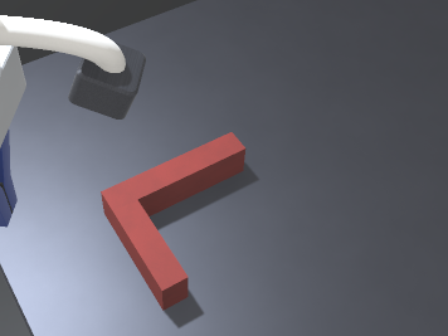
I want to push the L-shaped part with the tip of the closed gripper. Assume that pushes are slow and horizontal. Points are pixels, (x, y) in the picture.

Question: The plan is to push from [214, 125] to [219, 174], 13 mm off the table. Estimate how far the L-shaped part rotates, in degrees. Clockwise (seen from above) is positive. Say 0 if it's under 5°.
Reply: 22
